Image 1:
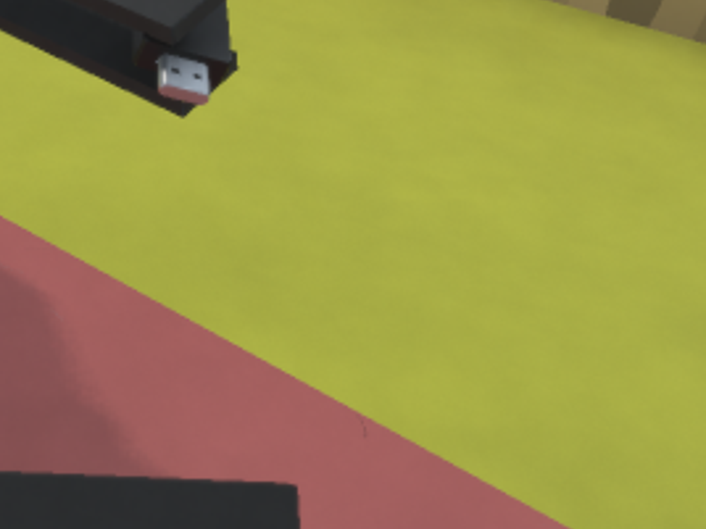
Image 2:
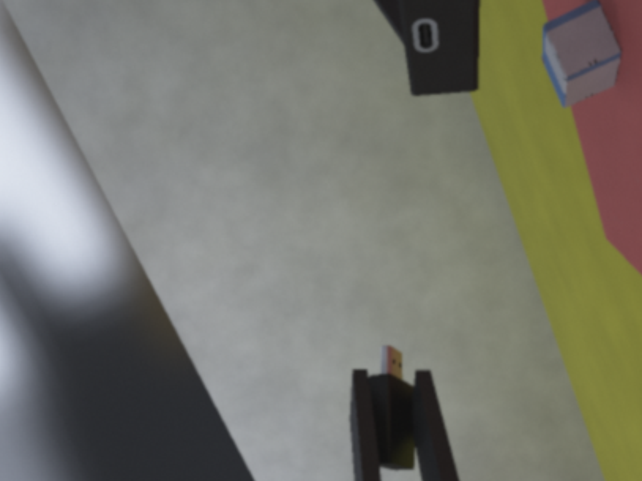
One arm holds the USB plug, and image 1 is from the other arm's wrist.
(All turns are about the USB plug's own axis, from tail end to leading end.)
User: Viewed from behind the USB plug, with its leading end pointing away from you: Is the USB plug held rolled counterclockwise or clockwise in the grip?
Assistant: counterclockwise
